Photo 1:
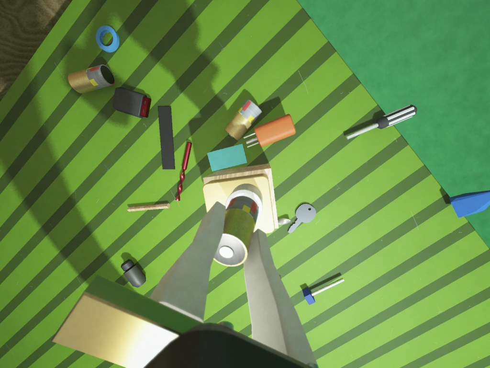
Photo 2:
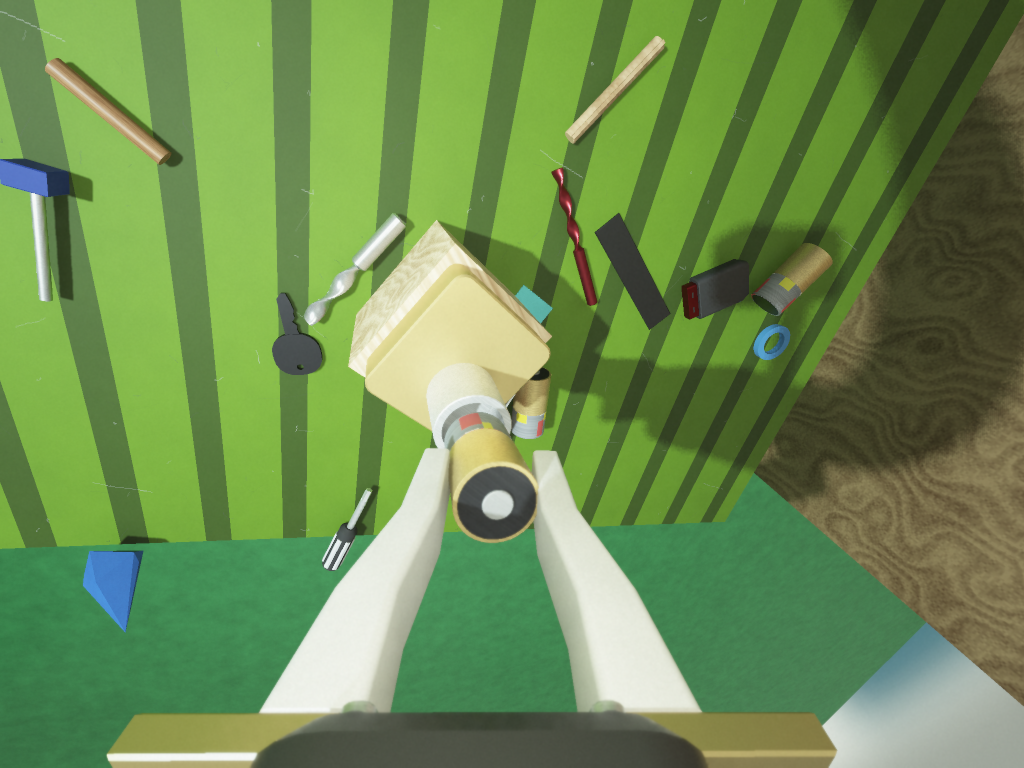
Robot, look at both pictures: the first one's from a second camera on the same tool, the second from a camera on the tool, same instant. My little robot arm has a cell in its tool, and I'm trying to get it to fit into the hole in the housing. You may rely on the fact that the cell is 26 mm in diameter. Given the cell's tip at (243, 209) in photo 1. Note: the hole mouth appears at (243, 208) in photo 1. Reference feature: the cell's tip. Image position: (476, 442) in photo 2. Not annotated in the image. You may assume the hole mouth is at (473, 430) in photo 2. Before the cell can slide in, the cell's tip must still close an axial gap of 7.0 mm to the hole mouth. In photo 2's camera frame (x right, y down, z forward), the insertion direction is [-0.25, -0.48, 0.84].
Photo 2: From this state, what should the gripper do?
Tilt the cell's rear end 16 deg away from the viewer, pivoting on its tip. Shift the cell 1 mm toward the viewer. Then slide it straight in.
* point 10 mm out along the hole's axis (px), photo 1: (242, 211)
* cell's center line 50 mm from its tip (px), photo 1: (226, 251)
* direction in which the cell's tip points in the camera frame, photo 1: [0.21, -0.42, 0.88]
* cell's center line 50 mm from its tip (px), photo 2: (497, 503)
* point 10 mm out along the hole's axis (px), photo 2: (478, 444)
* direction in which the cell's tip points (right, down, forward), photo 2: [-0.19, -0.24, 0.95]
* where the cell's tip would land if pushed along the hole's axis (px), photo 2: (473, 432)
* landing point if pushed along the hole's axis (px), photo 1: (244, 207)
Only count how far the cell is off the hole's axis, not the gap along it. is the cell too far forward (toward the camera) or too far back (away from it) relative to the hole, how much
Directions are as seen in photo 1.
too far forward, 1 mm
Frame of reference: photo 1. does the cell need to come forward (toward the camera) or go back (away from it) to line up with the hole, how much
back, 1 mm
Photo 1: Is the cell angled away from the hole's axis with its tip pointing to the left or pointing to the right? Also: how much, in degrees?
right, 2 deg
